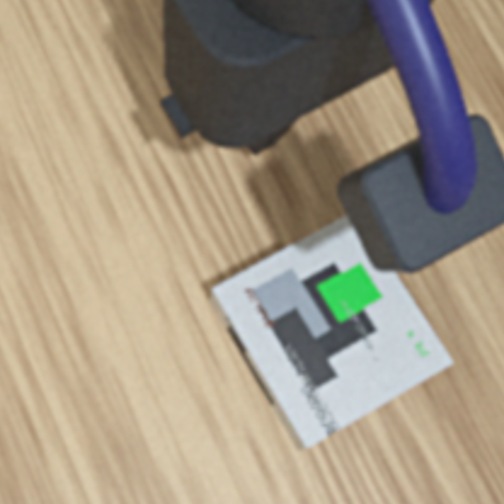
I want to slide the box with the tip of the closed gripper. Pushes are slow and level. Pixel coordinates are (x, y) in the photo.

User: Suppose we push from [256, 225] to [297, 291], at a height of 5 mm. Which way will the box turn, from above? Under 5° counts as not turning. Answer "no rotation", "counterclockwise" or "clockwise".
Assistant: no rotation
